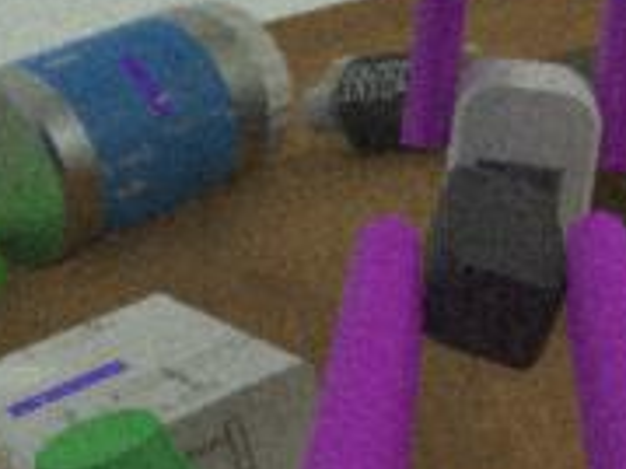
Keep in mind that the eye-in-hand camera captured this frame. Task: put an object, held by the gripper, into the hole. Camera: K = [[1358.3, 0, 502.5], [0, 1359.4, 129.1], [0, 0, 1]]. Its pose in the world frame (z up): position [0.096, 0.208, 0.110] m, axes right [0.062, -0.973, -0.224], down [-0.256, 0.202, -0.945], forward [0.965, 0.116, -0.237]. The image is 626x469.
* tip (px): (487, 193)
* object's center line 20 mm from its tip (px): (490, 235)
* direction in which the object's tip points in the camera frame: [-0.03, -0.24, 0.97]
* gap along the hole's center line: 5 mm
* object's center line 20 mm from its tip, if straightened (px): (489, 235)

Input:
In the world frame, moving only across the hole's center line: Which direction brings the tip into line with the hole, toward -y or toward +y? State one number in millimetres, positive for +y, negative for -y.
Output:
-4

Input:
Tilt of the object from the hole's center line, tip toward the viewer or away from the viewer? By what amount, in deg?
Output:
0°

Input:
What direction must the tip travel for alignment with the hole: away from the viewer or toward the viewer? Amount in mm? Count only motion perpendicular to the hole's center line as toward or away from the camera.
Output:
1 mm away

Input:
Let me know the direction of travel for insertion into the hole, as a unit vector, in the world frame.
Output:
[1.00, 0.09, 0.00]

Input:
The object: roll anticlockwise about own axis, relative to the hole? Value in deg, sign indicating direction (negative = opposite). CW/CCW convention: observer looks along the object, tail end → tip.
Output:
-12

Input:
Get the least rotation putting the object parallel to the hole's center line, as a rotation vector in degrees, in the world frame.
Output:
[0, 0, -1]

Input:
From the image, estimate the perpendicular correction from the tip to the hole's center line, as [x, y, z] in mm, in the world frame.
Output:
[0.4, -4.2, -1.8]

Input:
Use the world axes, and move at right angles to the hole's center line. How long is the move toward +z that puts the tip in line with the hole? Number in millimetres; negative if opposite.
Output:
-2
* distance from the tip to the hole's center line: 5 mm
